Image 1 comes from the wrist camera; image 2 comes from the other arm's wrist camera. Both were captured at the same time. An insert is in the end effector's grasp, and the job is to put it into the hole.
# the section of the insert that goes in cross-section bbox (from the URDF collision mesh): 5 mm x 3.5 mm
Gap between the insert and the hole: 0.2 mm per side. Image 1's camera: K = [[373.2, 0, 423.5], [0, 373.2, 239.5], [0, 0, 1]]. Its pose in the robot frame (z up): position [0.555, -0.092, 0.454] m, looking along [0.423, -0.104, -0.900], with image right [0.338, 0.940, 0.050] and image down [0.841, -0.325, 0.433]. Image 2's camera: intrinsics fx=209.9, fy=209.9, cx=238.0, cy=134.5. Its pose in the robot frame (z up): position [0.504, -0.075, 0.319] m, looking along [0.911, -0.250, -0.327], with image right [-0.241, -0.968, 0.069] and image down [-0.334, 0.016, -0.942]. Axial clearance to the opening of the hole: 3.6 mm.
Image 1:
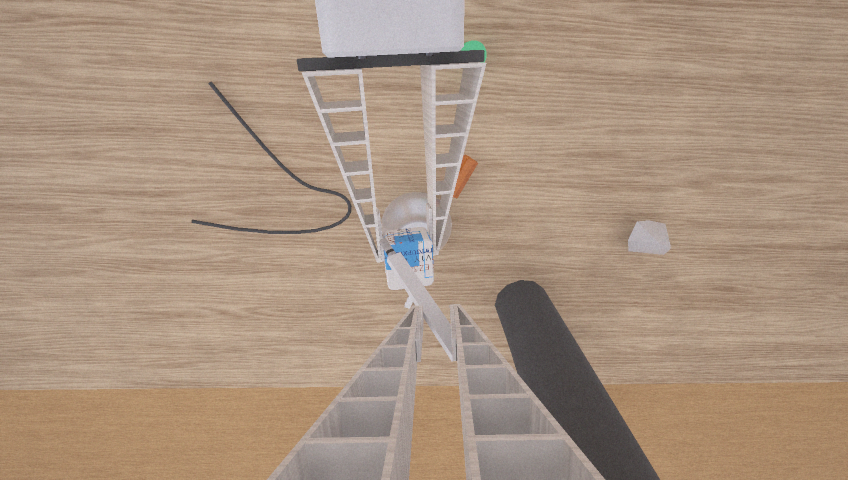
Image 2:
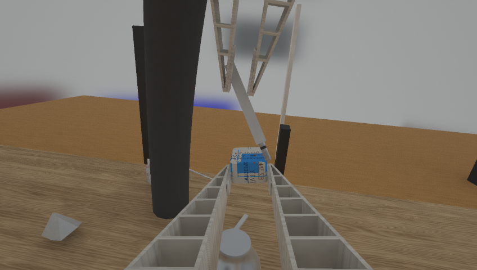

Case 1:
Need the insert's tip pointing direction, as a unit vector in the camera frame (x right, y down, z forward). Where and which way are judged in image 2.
[0.37, 0.92, -0.09]

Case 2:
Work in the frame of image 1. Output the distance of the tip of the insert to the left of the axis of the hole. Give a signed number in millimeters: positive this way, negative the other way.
10

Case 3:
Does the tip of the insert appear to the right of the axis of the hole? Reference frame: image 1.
No

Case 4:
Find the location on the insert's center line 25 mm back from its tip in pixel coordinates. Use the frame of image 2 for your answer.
[256, 131]

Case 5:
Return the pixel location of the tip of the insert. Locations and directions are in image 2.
[268, 160]

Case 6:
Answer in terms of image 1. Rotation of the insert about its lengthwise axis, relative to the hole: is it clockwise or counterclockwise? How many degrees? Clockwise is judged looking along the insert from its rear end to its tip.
Hard to tell from this view: somewhere between 20.0° clockwise and 15.0° counterclockwise. A closer look or another angle would help.

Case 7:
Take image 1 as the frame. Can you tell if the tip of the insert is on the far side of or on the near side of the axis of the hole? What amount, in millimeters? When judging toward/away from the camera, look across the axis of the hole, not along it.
20 mm to the near side

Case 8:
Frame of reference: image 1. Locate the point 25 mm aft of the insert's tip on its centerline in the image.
[401, 269]

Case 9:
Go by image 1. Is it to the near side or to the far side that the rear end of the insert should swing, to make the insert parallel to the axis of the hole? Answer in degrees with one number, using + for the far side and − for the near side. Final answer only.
-23.7

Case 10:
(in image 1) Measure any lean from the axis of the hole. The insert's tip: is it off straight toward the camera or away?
Toward, by 23.7°.

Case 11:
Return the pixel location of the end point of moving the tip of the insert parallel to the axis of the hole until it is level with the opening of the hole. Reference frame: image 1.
[382, 238]

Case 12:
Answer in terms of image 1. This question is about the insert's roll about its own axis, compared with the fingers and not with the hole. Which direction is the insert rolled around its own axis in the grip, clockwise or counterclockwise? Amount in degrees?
Hard to tell from this view: somewhere between 33.0° clockwise and 2.0° counterclockwise. A closer look or another angle would help.

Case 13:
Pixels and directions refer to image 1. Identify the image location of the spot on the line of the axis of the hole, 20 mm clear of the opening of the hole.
[408, 277]

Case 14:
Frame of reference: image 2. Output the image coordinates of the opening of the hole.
[252, 155]

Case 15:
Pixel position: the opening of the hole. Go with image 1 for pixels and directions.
[404, 261]

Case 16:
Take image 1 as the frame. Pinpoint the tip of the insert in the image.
[382, 240]

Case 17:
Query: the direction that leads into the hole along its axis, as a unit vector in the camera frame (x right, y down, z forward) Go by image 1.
[-0.18, -0.44, 0.88]

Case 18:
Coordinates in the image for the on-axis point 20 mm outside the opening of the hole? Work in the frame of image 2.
[251, 134]

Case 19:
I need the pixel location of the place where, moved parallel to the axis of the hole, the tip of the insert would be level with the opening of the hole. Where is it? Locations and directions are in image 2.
[268, 164]

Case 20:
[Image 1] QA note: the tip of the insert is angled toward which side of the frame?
Left

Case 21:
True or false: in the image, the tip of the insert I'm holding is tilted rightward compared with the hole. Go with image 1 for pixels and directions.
False
